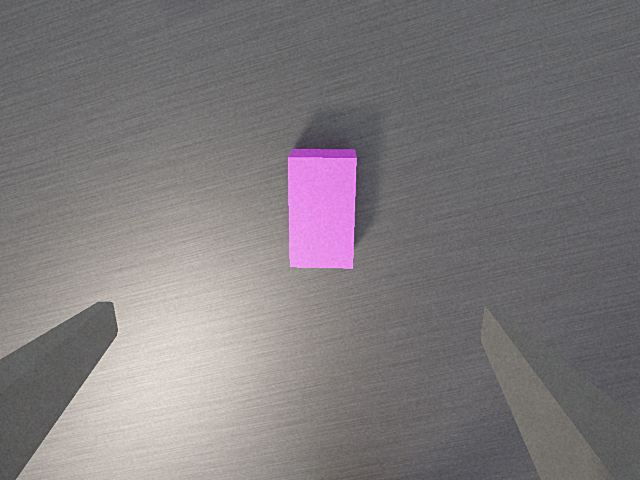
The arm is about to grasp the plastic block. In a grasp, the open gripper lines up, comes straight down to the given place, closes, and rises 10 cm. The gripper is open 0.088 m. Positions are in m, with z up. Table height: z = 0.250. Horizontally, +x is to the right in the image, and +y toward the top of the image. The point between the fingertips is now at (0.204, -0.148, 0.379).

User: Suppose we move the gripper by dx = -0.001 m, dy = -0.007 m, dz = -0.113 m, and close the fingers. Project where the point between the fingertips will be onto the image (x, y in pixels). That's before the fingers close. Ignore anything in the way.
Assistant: (316, 209)

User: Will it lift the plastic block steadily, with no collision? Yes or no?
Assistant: Yes
